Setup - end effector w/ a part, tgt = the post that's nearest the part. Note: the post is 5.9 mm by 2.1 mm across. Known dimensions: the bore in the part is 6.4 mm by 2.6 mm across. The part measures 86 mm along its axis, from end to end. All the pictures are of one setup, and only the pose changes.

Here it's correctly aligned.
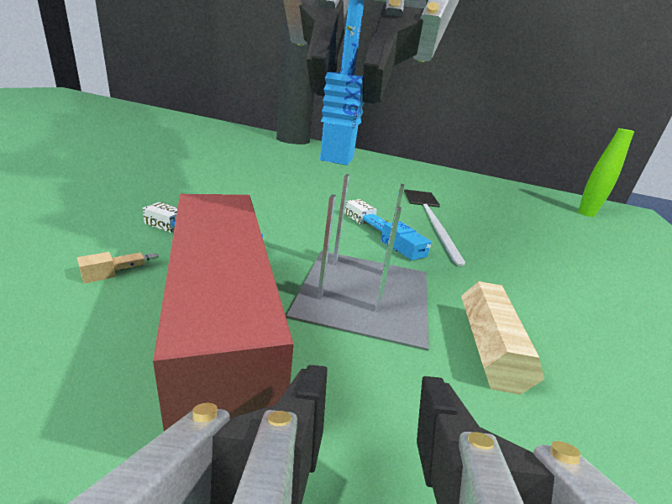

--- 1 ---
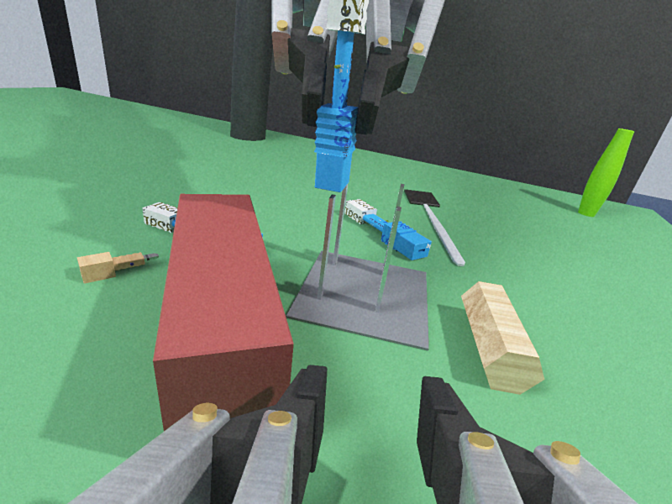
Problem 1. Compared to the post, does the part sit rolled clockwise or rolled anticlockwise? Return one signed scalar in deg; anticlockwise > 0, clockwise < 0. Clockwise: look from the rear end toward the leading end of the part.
-4
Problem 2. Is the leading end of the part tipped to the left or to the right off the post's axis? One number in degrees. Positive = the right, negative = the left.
2
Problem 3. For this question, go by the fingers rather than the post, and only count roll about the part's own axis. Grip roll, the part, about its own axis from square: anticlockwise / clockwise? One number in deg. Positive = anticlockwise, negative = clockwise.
-12
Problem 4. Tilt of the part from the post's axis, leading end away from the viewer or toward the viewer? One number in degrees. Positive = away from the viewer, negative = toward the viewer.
2
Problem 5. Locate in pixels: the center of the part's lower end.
(332, 185)
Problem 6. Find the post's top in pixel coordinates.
(332, 196)
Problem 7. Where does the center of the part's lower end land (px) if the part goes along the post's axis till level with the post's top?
(331, 195)
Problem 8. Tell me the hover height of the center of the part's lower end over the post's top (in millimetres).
5.2

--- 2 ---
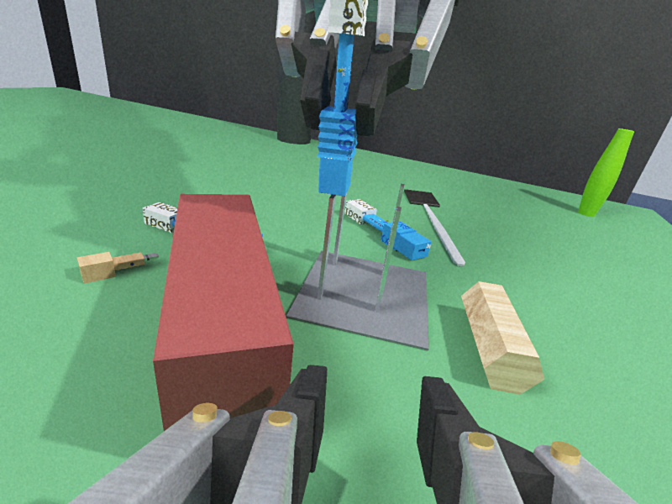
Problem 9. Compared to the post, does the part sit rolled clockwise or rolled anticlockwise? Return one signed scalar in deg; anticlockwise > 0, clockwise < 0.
1
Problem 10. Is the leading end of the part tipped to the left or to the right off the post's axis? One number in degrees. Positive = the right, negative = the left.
3
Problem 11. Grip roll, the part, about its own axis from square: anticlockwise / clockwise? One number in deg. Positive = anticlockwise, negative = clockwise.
1
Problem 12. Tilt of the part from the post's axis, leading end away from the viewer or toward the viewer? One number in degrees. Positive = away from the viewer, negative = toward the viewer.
2
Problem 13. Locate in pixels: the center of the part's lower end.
(334, 188)
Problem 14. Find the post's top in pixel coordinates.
(332, 196)
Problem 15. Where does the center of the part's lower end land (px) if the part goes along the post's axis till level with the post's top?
(333, 197)
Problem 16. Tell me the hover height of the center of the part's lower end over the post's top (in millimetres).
4.3

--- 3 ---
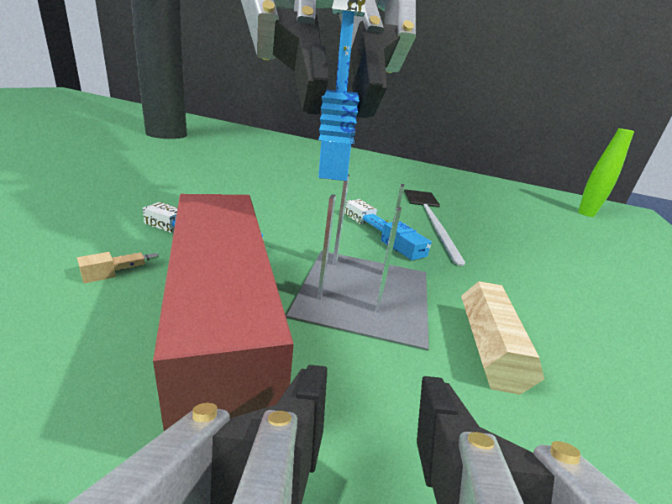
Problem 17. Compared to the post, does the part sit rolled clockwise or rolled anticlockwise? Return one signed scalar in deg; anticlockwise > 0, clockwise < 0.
10
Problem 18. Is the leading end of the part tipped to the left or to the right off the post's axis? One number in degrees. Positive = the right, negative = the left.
1
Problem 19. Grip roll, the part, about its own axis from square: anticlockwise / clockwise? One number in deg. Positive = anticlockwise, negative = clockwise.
-15
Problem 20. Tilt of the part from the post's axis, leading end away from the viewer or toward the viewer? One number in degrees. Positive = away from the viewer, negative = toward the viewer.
0
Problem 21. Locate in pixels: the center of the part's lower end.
(333, 174)
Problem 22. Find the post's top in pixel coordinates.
(332, 196)
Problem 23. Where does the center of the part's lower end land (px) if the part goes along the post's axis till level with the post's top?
(330, 197)
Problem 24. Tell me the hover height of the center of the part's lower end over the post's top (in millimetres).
11.1

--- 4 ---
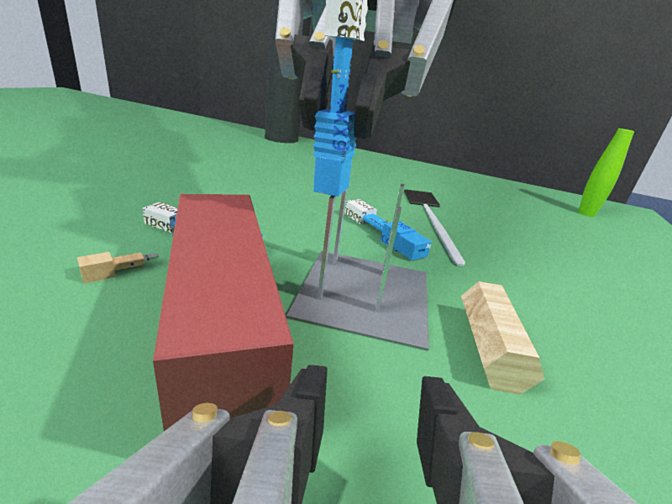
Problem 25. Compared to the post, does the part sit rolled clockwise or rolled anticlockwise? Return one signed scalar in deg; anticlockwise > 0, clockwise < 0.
-7
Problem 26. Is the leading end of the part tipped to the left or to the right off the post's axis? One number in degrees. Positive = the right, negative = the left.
2
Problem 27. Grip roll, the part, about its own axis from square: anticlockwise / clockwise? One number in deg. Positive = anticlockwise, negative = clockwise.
-9
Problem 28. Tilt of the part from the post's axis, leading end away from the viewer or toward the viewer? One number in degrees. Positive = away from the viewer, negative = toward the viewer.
0
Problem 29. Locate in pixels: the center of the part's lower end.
(331, 189)
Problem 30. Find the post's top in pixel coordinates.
(332, 196)
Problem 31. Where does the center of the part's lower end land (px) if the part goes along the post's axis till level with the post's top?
(330, 195)
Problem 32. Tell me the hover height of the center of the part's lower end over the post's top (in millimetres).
3.0

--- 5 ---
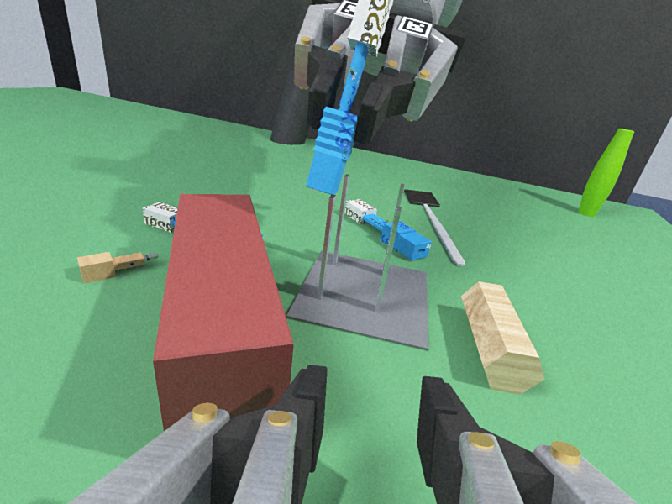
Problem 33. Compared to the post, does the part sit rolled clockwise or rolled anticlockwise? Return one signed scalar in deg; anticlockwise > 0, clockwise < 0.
0
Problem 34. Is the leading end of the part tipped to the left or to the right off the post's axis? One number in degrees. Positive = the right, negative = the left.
-10
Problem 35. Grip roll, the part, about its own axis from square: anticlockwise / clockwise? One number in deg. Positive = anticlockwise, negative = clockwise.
0
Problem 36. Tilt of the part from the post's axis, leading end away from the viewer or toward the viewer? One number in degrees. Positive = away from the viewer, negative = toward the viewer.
-13
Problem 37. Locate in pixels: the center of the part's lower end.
(322, 190)
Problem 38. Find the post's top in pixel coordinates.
(332, 196)
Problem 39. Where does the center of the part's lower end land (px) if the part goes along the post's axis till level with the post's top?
(321, 197)
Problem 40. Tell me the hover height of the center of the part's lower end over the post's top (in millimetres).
3.4

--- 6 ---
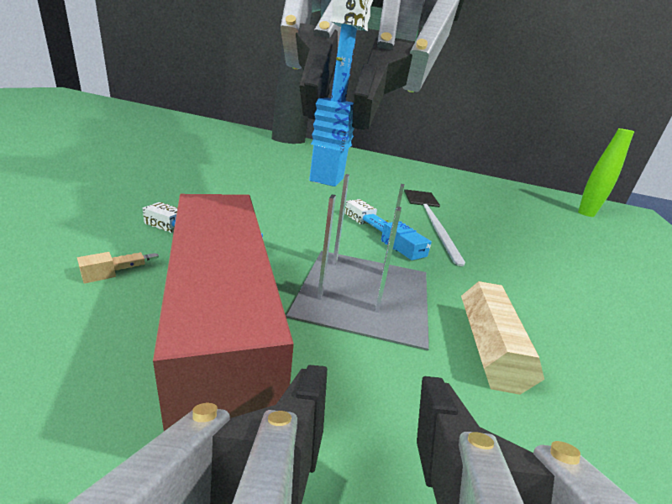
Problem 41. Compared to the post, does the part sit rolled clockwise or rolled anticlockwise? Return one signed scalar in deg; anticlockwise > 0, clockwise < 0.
-3
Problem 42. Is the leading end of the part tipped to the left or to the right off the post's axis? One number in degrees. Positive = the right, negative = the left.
-2
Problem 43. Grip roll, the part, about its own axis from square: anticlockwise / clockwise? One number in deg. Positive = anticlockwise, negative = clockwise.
-3
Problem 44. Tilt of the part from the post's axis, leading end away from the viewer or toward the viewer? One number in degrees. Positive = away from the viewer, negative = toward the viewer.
-1
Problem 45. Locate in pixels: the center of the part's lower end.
(326, 179)
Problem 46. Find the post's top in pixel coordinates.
(332, 196)
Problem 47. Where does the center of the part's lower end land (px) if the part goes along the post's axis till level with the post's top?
(325, 194)
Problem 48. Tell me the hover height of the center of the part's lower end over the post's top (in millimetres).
7.2
